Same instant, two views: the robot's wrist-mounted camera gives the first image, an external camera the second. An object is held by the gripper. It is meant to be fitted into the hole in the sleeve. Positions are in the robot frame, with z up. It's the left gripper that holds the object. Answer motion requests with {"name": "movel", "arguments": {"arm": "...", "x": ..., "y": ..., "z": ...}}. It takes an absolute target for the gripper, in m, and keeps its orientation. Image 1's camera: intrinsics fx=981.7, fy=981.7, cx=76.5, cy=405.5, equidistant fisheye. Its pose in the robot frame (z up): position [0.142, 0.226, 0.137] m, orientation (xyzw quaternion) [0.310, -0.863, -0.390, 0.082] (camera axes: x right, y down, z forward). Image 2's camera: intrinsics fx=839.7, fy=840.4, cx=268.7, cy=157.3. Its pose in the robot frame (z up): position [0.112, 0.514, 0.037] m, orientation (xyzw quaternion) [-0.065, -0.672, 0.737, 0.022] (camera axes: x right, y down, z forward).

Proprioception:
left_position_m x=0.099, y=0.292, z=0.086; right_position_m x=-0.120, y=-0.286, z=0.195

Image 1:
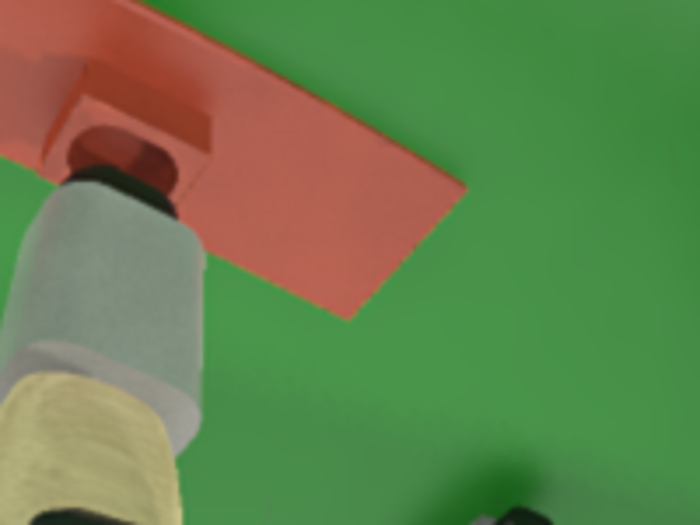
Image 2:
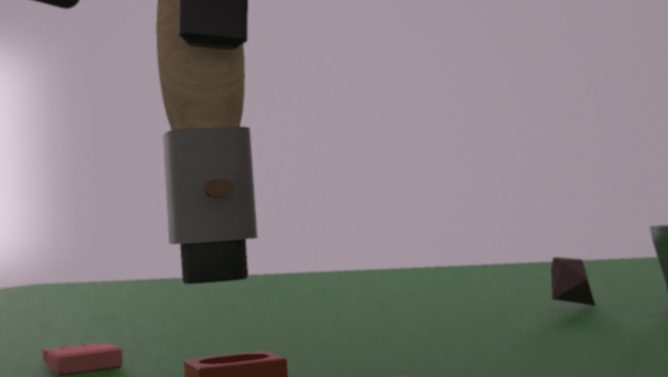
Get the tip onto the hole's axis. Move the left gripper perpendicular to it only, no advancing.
{"name": "movel", "arguments": {"arm": "left", "x": 0.096, "y": 0.297, "z": 0.086}}
